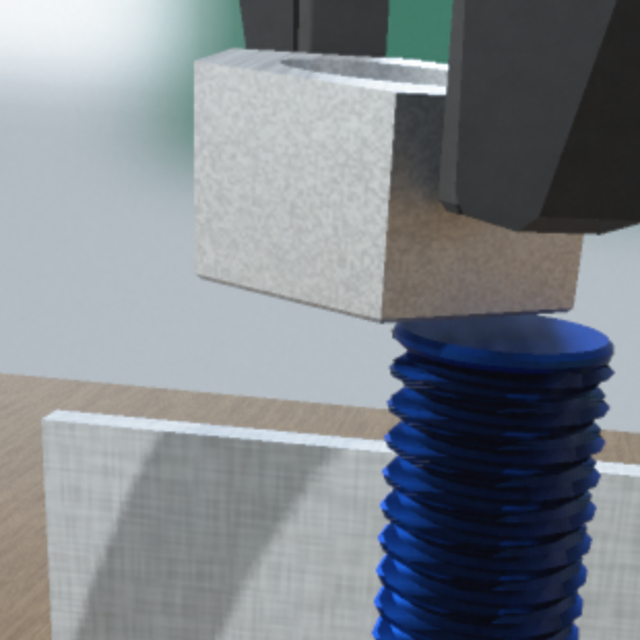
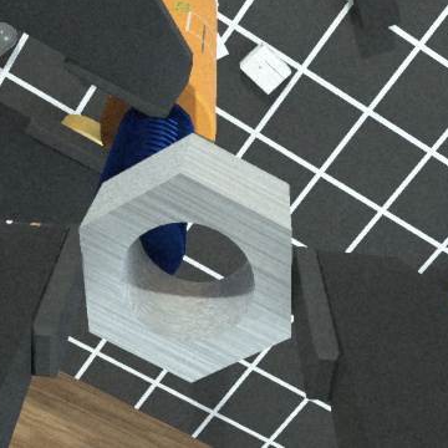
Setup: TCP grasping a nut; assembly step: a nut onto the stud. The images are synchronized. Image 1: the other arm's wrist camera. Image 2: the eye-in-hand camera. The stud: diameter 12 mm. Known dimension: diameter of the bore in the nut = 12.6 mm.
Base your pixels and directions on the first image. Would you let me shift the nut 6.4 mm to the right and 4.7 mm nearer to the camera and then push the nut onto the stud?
No. Swing the nut's back end 4° further from the camera, pivoting on its leading end. Then make that move, and guide it straight on.
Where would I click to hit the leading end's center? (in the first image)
[389, 272]
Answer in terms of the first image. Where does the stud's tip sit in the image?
[504, 329]
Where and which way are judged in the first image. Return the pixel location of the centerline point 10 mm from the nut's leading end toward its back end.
[403, 77]
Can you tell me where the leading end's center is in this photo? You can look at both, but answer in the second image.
[197, 230]
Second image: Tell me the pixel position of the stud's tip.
[132, 247]
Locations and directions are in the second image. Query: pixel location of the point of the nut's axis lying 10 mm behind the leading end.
[186, 282]
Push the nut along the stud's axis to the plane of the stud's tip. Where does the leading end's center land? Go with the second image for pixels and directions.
[197, 222]
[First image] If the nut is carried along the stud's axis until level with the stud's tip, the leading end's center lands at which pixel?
[387, 303]
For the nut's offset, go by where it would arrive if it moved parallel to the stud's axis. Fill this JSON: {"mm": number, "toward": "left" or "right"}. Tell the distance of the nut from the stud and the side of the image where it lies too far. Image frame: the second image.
{"mm": 6.7, "toward": "right"}
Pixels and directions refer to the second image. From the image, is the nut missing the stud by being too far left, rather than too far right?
No
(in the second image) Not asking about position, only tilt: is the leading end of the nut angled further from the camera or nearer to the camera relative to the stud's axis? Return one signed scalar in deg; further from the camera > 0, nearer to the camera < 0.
1
